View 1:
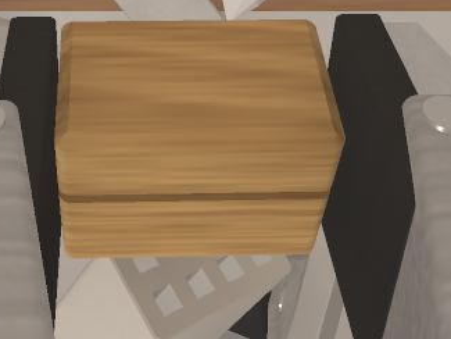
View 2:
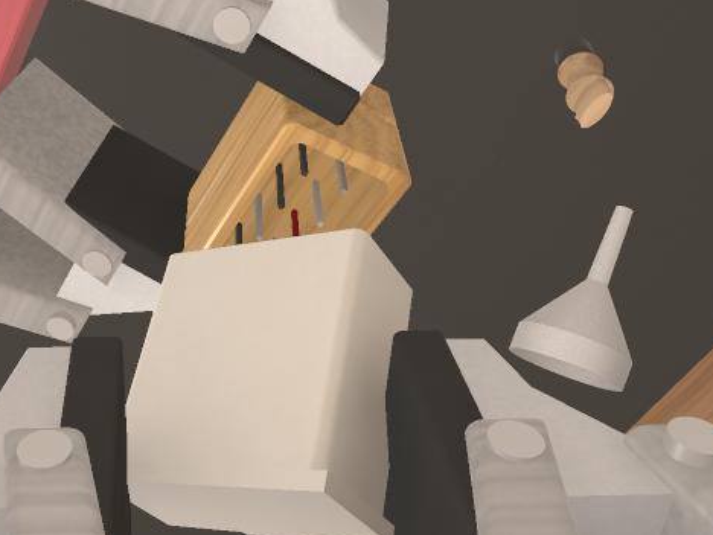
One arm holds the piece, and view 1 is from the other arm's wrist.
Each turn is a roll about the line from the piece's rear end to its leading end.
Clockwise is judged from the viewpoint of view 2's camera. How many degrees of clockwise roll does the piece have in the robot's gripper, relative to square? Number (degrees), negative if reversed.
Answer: -35
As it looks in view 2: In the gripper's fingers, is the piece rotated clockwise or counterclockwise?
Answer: Counterclockwise
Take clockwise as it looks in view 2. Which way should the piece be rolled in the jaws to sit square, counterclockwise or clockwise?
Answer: Clockwise
